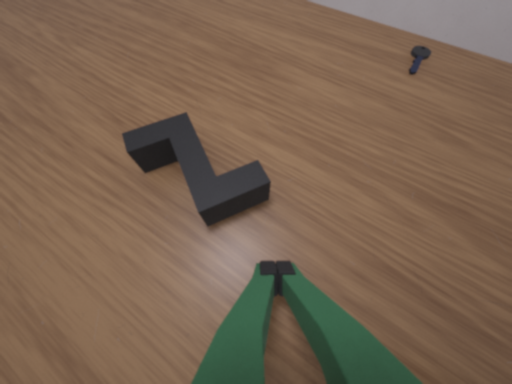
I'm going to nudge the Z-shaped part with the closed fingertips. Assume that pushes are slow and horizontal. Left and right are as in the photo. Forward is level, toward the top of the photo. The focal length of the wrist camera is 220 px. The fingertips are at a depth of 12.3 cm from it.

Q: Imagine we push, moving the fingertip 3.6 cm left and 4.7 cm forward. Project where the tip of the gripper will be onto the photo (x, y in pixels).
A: (217, 195)

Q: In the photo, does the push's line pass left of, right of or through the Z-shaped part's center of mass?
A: Through it

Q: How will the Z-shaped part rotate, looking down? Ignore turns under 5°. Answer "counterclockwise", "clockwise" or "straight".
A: straight
